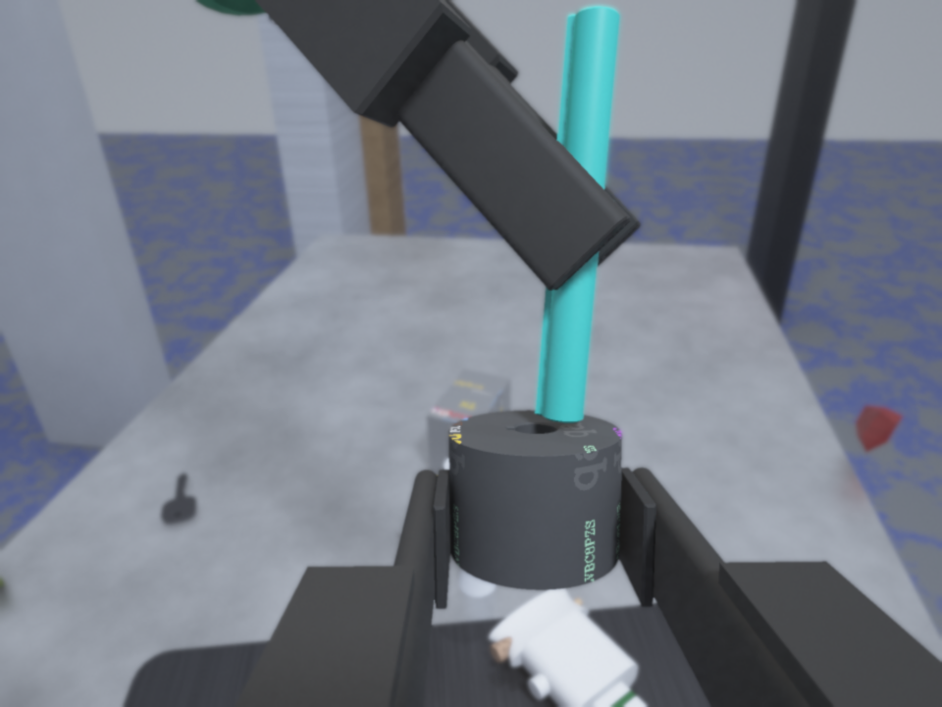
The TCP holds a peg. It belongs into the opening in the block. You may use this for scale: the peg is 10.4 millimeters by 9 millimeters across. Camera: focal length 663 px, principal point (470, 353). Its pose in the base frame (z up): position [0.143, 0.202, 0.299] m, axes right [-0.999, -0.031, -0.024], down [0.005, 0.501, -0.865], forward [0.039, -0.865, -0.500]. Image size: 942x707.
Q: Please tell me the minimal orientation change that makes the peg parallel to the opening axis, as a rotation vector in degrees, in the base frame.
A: [0, 4, 2]
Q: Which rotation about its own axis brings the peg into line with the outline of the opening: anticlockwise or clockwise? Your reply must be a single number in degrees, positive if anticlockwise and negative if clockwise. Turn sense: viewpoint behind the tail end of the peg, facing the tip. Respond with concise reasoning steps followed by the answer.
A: Across its tip, its midline runs from (541, 415) to (583, 421)
Matched to the opening, that would run from (540, 417) to (583, 419)
So it's rolled about 22° clockwise
=> 22
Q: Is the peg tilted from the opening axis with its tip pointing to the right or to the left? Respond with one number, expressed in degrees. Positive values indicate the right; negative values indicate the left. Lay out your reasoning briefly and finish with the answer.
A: Tip at (562, 418)
50 mm back along its center line: (582, 183)
If it were straight, that would be at (564, 182)
The difference has a component of 18.4 px to the right
At about 4.89 px/mm, that's 18.4 / 4.89 = 3.8 mm
Its tail end leans asin(3.8 / 50) = 4° that way, so its tip points to the left
=> -4
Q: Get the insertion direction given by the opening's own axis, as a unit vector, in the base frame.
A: [0.00, 0.36, -0.93]
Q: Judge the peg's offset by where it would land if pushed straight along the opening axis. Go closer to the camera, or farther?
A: Closer.
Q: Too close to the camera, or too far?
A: Too far.
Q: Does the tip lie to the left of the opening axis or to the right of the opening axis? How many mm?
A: Right, 5.7 mm
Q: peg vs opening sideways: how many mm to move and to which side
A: 5.7 mm, left
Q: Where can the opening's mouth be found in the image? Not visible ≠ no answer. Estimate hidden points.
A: (535, 427)
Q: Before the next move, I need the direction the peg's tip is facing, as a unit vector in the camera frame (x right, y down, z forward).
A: [-0.06, 0.99, 0.15]
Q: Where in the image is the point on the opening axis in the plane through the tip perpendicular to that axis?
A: (535, 419)
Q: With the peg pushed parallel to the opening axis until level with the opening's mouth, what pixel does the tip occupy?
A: (562, 426)
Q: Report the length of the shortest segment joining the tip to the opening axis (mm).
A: 5.9 mm
